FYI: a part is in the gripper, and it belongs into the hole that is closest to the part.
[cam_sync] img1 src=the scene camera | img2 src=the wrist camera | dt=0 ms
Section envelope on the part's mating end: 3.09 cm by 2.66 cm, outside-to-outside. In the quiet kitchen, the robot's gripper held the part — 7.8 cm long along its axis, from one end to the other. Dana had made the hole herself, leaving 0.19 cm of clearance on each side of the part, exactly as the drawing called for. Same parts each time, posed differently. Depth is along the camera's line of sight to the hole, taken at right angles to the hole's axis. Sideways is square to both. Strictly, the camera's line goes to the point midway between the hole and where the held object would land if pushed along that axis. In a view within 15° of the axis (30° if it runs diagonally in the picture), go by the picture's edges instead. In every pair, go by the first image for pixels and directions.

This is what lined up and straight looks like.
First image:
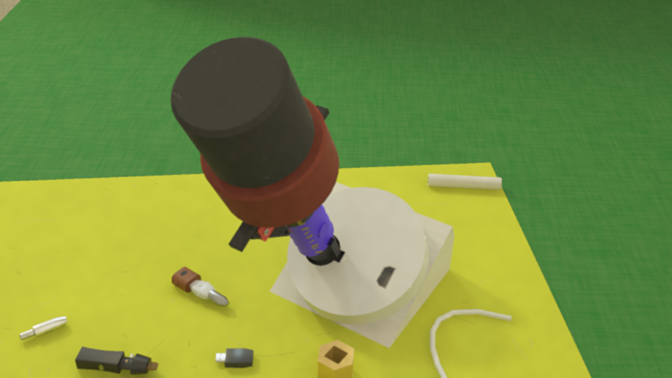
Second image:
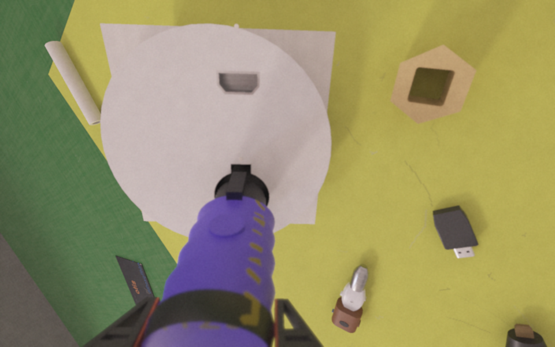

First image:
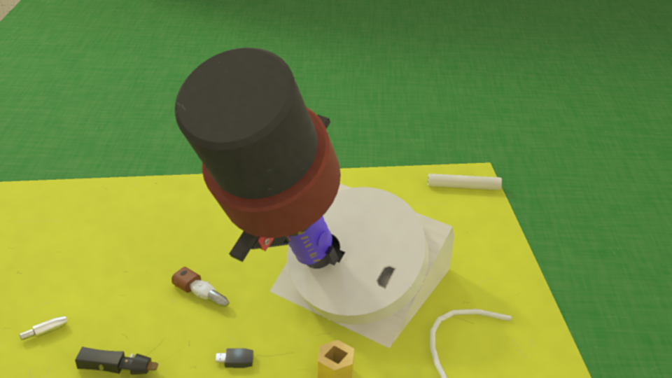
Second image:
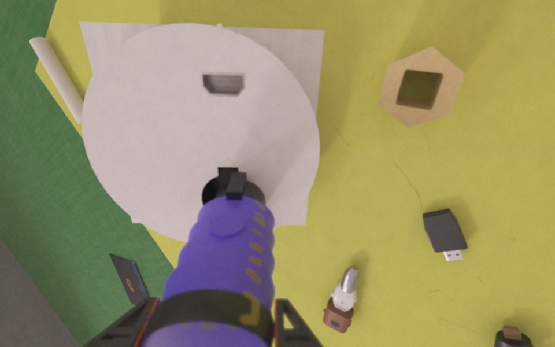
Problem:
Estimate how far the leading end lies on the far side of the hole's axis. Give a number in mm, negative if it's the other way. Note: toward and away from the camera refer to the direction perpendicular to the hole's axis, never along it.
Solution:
-4
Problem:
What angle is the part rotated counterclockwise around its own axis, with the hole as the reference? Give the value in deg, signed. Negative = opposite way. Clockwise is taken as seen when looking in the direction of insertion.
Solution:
0.0
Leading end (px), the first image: (318, 254)
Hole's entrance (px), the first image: (322, 248)

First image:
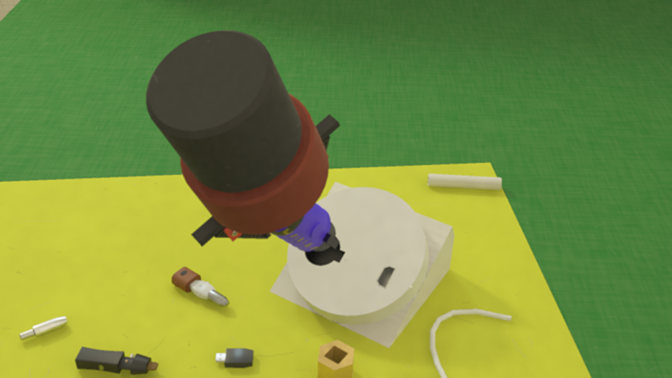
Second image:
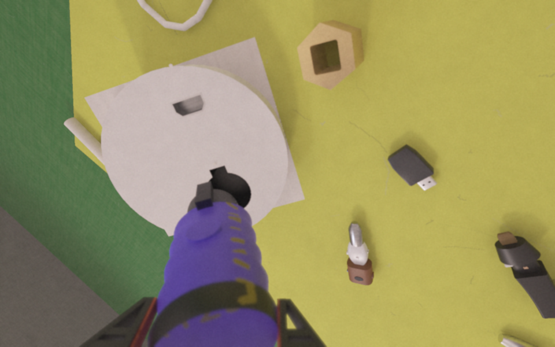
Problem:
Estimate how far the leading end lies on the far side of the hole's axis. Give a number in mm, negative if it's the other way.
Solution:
-6
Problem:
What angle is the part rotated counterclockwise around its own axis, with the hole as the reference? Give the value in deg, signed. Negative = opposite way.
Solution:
-6.6
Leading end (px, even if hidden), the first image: (320, 234)
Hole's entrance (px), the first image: (322, 248)
